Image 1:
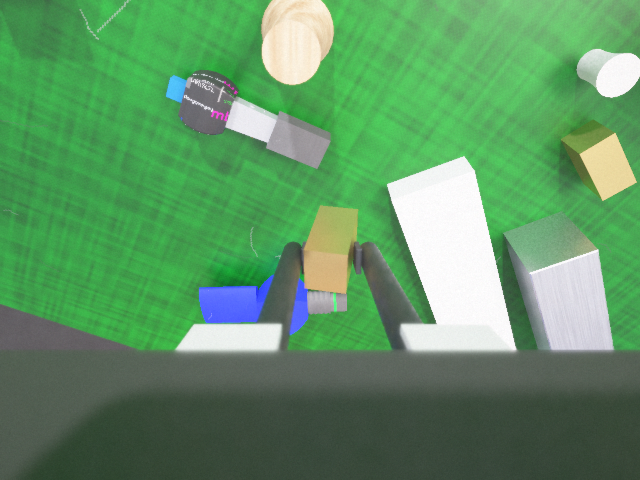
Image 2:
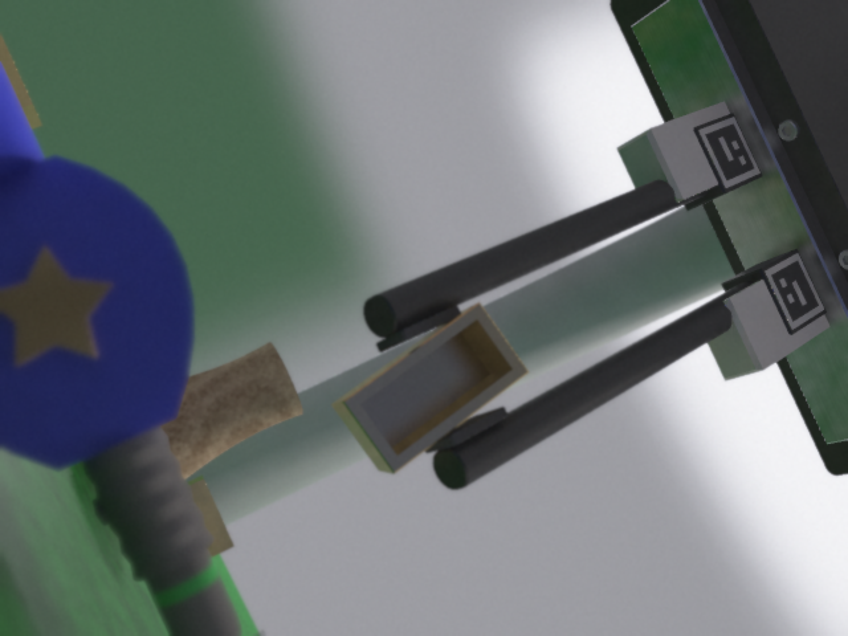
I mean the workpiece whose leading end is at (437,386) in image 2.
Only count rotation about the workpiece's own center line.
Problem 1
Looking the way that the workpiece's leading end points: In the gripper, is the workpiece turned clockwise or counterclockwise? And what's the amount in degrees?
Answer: Clockwise, 11 degrees

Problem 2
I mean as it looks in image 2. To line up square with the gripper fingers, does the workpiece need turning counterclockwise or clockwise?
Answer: Clockwise
